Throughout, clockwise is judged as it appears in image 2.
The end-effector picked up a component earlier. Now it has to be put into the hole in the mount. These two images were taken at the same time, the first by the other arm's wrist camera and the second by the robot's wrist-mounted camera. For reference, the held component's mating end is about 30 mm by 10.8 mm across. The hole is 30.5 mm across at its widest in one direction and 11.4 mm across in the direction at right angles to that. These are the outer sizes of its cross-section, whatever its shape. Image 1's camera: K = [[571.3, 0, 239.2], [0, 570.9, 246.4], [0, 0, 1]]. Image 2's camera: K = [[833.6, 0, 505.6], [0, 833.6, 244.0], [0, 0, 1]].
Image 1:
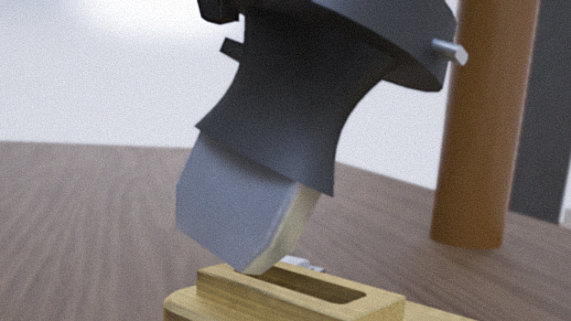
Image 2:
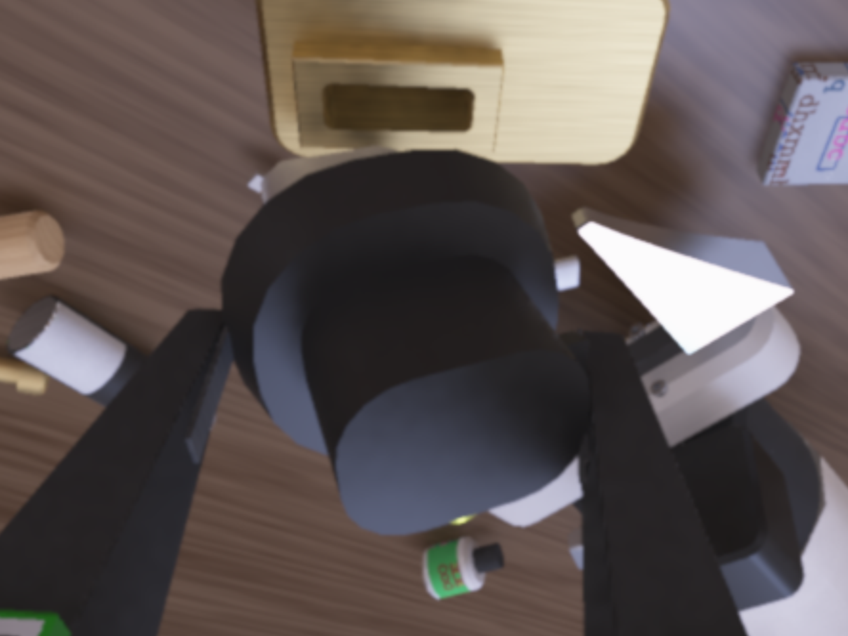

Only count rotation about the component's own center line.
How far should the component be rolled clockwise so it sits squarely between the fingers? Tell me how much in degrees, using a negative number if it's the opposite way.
+4
